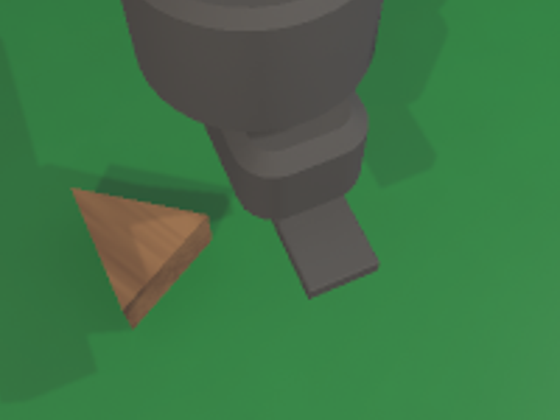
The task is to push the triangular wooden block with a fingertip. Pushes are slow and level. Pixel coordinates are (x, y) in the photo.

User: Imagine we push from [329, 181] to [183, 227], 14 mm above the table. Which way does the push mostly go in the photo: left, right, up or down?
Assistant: left

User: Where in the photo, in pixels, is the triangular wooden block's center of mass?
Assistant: [138, 247]

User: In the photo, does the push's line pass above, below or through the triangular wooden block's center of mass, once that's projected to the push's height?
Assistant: Through it

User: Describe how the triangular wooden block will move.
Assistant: It slides along with almost no turn.
